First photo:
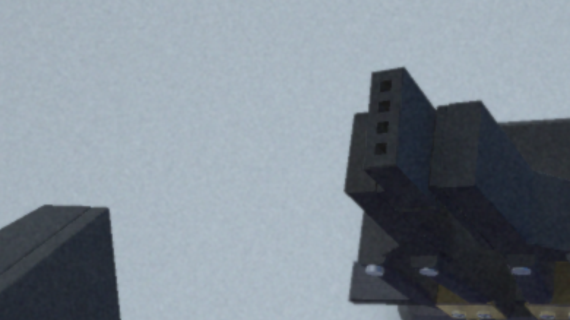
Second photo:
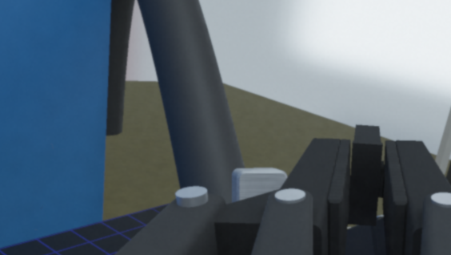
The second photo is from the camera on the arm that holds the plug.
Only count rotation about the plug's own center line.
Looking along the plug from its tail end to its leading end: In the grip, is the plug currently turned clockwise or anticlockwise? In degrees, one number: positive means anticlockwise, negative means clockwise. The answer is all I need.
-3

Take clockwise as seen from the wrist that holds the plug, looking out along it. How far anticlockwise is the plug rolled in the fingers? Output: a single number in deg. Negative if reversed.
-3

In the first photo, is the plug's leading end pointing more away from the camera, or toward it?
Toward
